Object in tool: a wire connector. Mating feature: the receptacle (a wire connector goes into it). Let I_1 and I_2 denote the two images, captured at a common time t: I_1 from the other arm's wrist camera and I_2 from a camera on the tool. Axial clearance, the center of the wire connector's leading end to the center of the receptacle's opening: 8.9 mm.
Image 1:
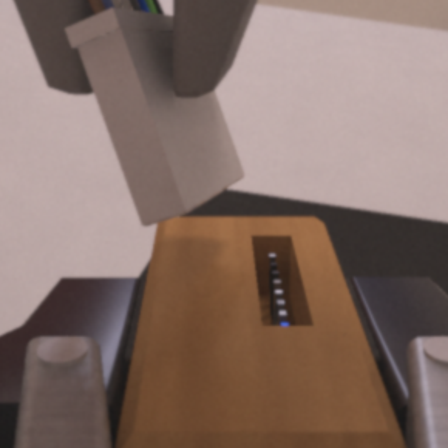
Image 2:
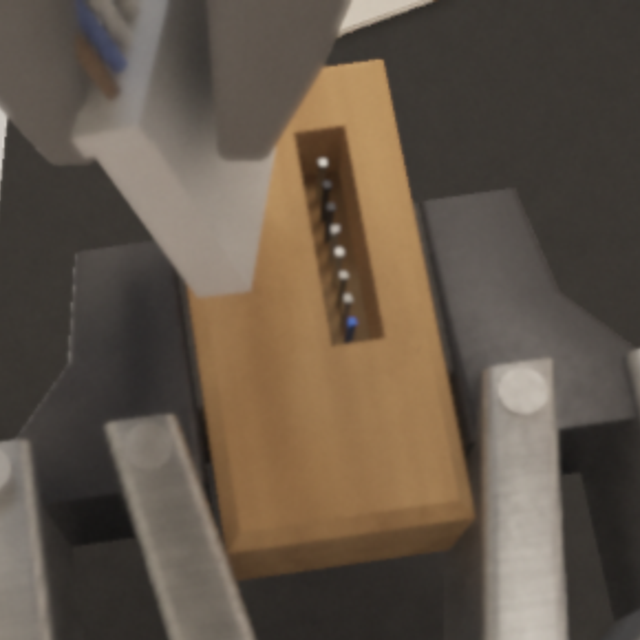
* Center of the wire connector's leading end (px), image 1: [200, 199]
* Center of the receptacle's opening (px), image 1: [278, 274]
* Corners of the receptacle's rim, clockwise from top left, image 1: [251, 235], [291, 235], [313, 325], [262, 325]
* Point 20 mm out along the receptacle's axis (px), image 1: [283, 105]
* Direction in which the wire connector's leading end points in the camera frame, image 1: [0.34, 0.94, 0.03]
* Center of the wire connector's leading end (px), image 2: [245, 189]
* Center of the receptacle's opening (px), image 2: [338, 232]
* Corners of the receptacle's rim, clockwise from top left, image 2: [293, 132], [345, 124], [385, 338], [331, 346]
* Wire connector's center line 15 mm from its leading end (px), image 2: [172, 65]
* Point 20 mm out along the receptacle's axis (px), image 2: [356, 110]
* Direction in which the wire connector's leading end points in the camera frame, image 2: [0.40, 0.40, 0.83]
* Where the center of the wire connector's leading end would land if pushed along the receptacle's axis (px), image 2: [246, 237]
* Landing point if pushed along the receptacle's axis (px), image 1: [200, 271]

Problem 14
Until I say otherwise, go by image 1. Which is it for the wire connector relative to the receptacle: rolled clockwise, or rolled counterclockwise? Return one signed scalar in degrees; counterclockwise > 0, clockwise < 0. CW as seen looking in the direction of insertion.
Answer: -15

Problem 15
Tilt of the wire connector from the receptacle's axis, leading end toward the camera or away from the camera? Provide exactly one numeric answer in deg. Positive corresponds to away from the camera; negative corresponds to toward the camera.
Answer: -15

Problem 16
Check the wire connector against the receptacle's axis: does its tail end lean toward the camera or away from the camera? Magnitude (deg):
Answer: Away, 15°

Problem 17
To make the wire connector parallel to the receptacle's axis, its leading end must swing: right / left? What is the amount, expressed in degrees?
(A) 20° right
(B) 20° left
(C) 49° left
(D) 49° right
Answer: B

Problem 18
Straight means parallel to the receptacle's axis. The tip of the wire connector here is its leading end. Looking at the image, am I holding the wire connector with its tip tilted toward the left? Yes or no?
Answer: No

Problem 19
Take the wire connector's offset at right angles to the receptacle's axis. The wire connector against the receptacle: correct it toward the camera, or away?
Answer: toward the camera

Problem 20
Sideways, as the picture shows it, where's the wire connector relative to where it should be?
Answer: Too far left

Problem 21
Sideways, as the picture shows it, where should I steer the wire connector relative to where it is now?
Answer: Further right

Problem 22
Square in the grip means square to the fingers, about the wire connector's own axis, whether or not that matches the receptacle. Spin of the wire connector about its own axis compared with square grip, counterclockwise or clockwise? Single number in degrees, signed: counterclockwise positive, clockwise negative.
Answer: -9

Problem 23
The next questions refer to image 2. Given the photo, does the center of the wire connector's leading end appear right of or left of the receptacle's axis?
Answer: Left
